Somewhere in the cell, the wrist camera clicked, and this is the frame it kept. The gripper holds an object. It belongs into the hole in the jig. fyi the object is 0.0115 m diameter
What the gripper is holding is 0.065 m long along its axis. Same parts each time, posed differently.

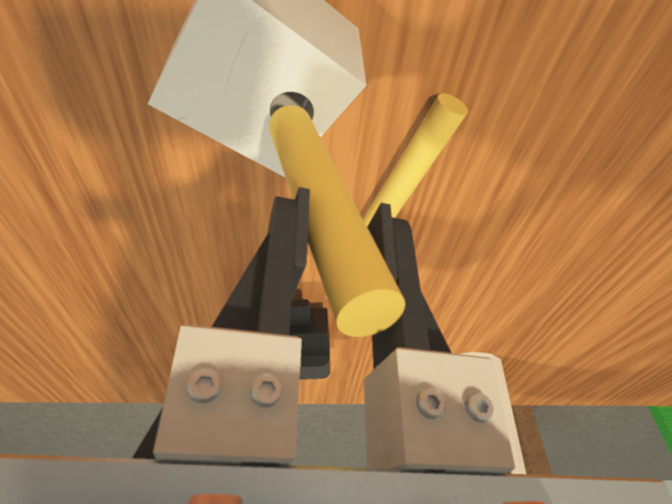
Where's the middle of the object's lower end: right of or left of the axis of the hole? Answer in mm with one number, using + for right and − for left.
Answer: -0.2
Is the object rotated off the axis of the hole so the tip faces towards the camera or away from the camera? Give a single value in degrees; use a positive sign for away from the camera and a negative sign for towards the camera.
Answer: 9
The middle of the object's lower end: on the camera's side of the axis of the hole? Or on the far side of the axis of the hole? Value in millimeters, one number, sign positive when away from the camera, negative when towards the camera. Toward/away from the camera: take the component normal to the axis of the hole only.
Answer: 1.6
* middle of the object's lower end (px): [290, 126]

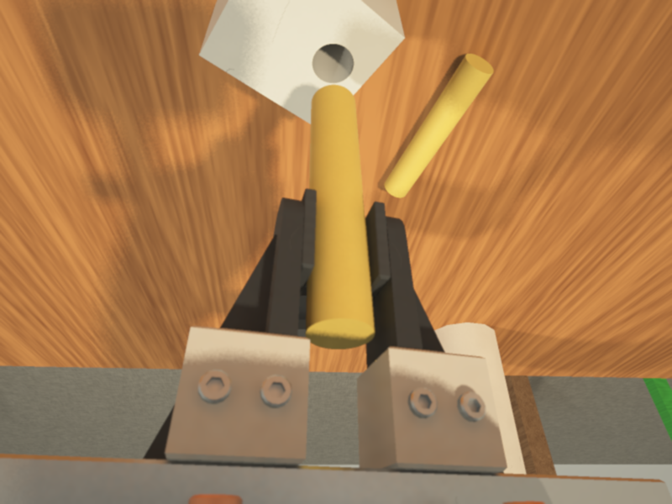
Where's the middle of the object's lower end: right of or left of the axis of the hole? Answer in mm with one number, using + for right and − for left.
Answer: -0.2
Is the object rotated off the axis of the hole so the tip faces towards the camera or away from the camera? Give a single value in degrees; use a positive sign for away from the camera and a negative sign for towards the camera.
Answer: 0
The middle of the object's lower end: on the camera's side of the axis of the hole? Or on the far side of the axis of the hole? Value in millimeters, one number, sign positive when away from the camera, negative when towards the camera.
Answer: -0.1
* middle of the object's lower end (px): [333, 104]

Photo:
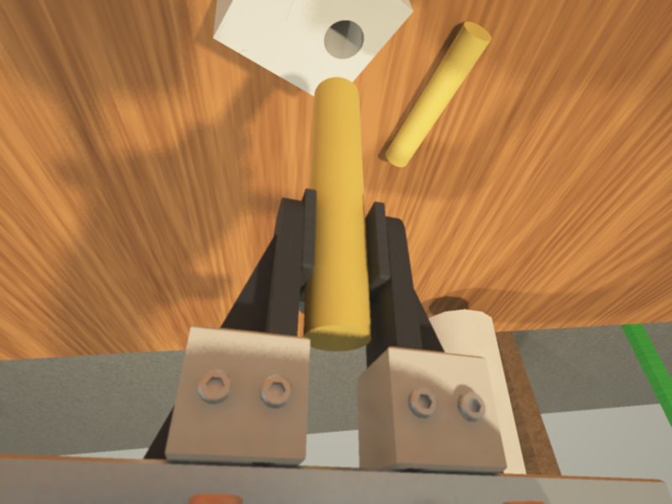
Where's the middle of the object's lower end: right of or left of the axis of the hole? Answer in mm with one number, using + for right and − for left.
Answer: -4.7
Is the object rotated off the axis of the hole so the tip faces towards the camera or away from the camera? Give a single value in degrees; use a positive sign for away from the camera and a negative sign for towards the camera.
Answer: 1
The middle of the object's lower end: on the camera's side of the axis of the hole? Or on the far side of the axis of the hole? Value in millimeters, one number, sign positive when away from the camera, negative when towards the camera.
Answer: -2.7
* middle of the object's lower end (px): [336, 97]

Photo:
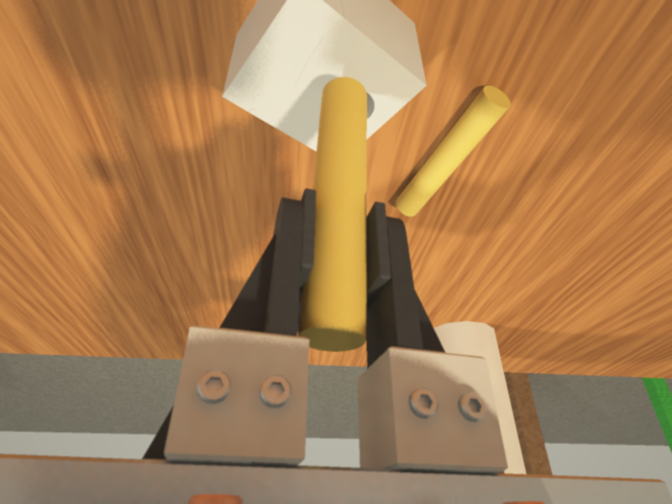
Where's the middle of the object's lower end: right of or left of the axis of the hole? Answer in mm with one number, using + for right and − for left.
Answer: -2.6
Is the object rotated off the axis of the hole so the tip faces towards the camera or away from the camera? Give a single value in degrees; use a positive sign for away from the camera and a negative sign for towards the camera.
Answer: 0
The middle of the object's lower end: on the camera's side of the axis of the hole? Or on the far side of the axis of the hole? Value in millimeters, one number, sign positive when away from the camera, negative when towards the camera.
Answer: -11.4
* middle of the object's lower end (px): [344, 96]

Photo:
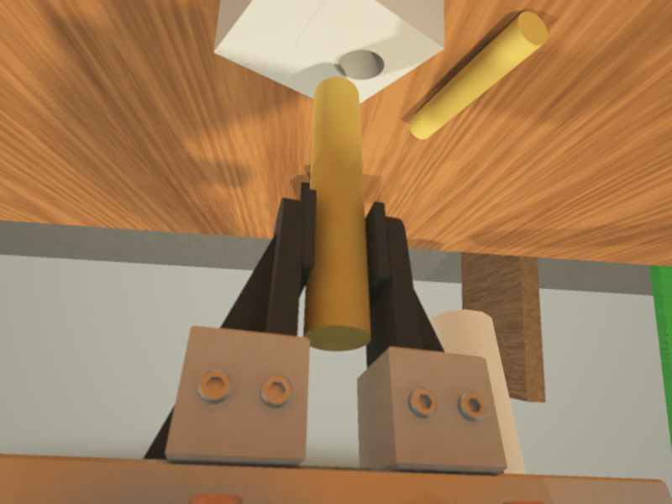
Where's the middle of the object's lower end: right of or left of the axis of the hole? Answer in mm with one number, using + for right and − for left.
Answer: -6.0
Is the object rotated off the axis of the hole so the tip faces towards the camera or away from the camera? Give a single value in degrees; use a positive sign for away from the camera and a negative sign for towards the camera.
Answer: 21
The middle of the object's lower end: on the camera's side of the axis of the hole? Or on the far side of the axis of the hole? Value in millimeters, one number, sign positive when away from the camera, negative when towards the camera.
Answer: 0.2
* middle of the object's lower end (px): [336, 97]

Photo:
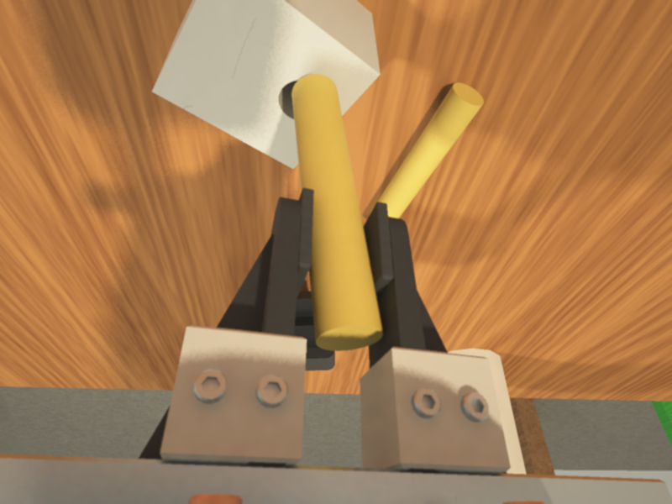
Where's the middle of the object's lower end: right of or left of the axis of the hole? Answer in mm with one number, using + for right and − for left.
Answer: 3.2
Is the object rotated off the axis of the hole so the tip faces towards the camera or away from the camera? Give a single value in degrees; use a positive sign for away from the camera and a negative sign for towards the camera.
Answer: -4
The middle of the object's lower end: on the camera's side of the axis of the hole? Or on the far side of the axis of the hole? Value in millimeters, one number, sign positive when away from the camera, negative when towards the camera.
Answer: -3.0
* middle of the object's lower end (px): [314, 94]

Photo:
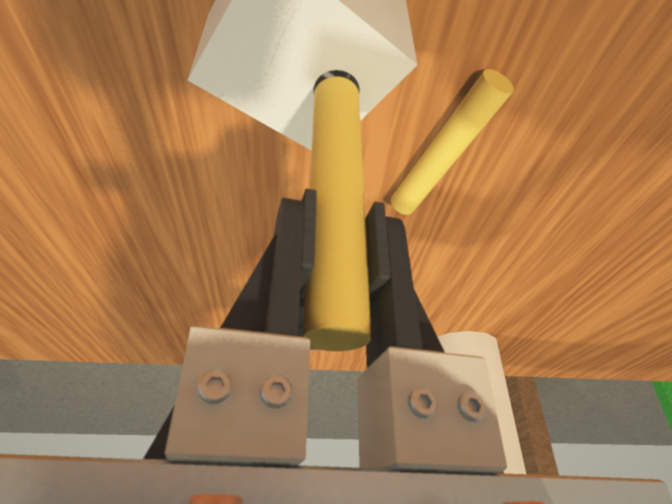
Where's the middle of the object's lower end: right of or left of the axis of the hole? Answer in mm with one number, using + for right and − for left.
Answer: 0.0
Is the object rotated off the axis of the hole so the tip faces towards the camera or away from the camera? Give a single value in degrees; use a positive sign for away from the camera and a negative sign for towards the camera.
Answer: 0
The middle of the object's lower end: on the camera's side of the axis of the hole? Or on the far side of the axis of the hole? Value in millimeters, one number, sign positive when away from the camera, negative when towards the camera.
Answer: 0.0
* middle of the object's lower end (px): [336, 97]

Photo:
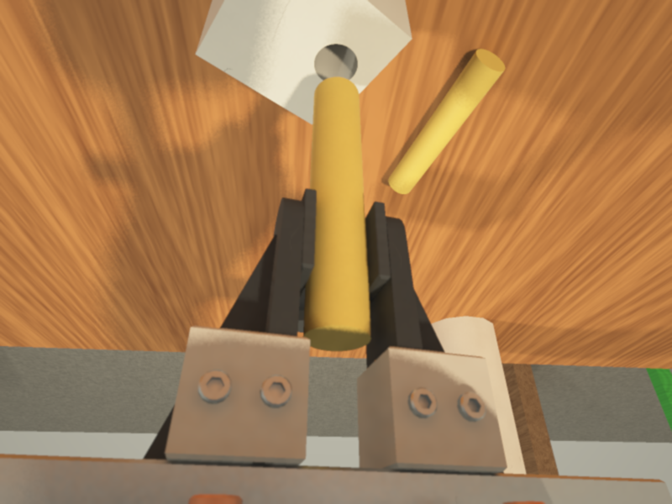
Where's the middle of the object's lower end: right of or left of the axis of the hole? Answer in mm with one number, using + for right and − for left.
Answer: 0.1
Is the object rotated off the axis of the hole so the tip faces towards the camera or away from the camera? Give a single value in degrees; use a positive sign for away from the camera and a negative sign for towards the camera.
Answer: 0
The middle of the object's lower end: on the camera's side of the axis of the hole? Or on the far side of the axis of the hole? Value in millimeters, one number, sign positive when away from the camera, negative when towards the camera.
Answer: -0.1
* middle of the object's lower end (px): [336, 97]
